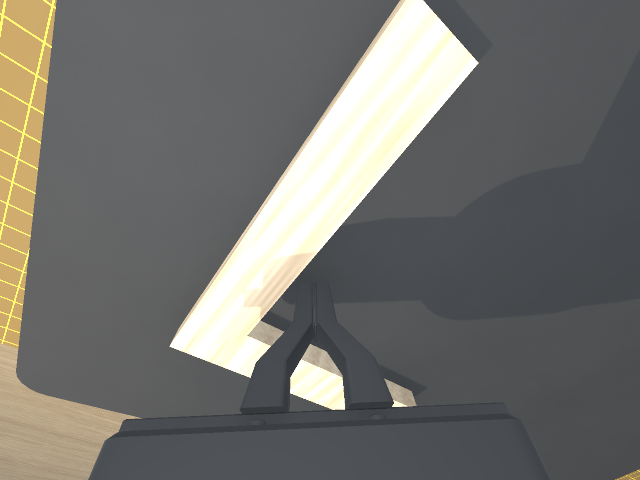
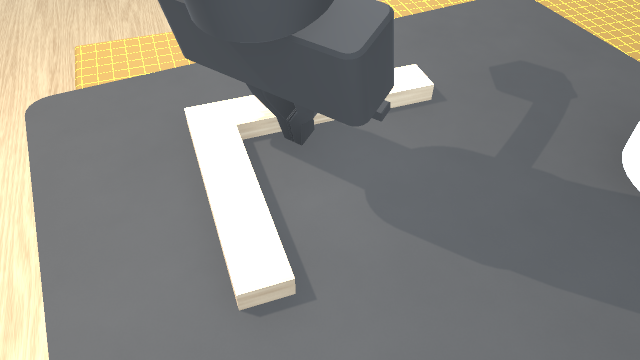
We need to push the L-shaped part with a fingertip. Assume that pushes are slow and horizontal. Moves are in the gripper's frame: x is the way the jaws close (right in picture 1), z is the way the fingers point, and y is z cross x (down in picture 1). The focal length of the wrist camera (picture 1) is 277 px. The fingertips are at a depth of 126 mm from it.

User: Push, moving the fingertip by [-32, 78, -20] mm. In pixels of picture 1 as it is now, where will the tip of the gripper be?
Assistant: [263, 398]

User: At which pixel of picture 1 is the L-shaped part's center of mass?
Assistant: [307, 307]

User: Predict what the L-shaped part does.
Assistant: It slides along with almost no turn.
